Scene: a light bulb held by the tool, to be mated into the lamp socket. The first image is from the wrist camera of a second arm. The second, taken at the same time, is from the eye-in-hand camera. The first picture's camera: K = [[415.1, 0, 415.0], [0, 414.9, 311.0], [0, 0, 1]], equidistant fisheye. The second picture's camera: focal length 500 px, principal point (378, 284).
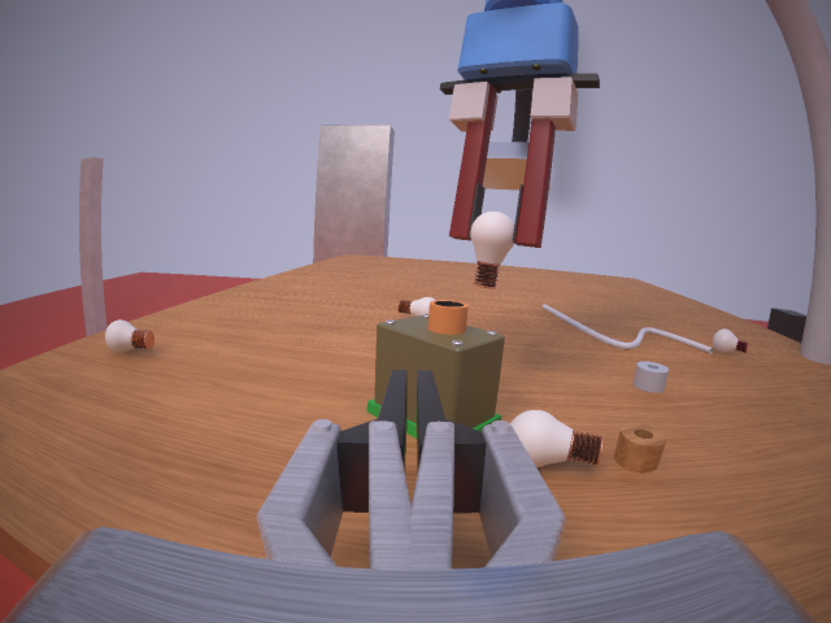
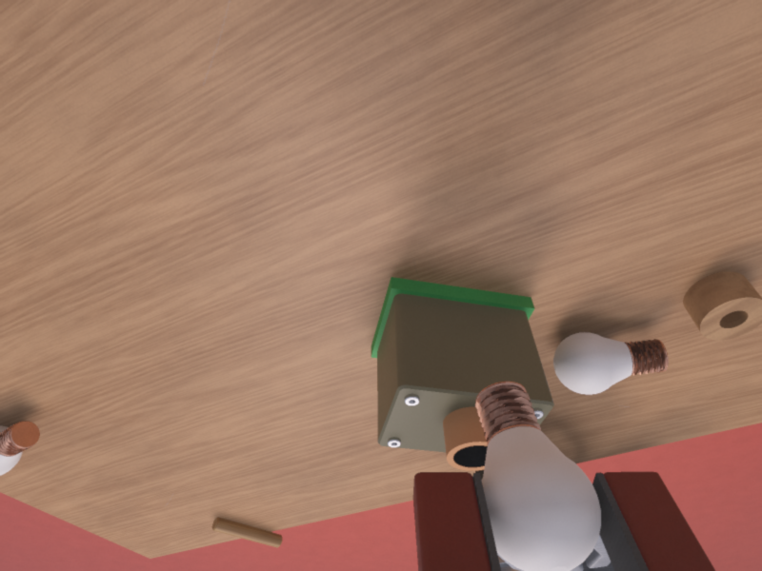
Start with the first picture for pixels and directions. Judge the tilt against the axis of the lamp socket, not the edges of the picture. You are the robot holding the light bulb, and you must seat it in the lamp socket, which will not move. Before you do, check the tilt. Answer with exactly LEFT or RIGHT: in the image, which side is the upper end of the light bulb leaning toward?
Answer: RIGHT
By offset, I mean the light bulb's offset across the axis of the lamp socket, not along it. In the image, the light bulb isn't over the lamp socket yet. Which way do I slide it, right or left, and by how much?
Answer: Left, 18 mm
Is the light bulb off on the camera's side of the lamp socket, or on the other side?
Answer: the other side
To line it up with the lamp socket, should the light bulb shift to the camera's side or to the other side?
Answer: the camera's side
